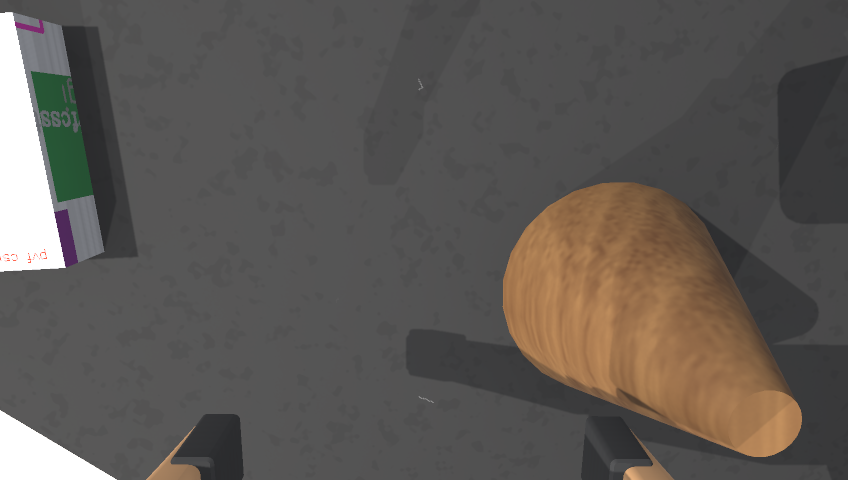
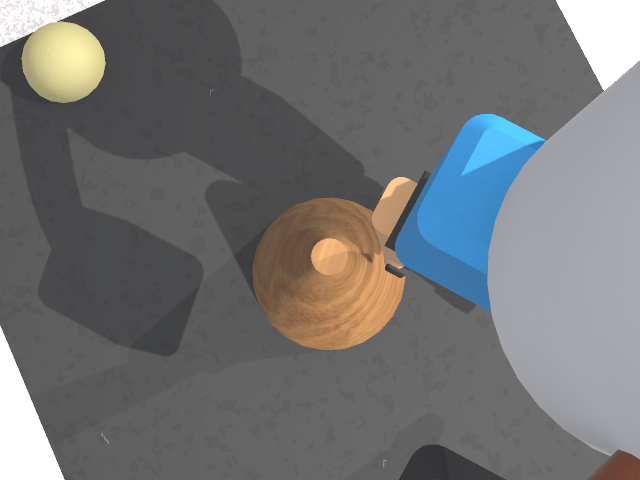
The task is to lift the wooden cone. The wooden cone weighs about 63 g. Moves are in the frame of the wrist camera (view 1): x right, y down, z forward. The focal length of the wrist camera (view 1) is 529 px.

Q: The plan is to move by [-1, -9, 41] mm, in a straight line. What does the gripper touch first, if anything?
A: The wooden cone

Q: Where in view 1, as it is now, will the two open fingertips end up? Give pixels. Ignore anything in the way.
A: [291, 354] and [536, 356]

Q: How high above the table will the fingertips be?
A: 18 mm

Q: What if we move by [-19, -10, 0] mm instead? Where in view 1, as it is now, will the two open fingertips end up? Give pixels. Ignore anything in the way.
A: [149, 397] and [490, 399]

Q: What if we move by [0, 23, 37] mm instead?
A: [289, 477] and [541, 478]

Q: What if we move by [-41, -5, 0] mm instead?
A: [36, 419] and [378, 421]

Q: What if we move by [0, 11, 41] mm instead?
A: [293, 429] and [538, 430]

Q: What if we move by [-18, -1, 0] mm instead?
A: [152, 442] and [493, 444]
